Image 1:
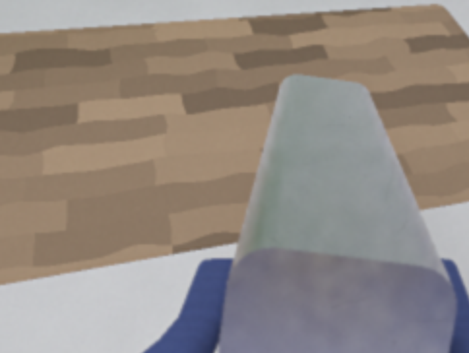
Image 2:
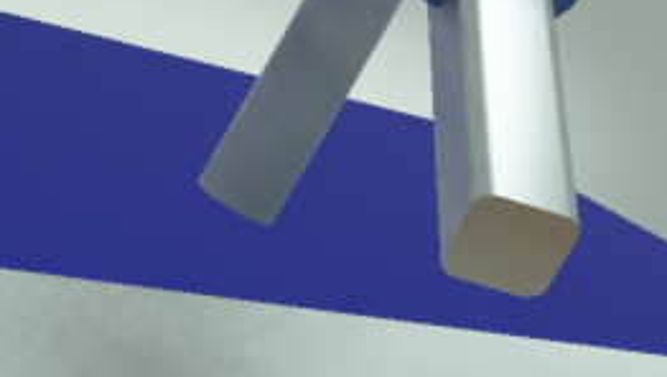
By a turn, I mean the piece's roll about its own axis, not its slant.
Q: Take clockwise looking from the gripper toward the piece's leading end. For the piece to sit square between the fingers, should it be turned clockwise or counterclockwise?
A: counterclockwise
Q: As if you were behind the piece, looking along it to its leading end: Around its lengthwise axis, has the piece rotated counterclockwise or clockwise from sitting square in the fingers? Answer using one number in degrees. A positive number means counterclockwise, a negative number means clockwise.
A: -8
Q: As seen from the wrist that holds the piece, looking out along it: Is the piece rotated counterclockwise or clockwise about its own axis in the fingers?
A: clockwise
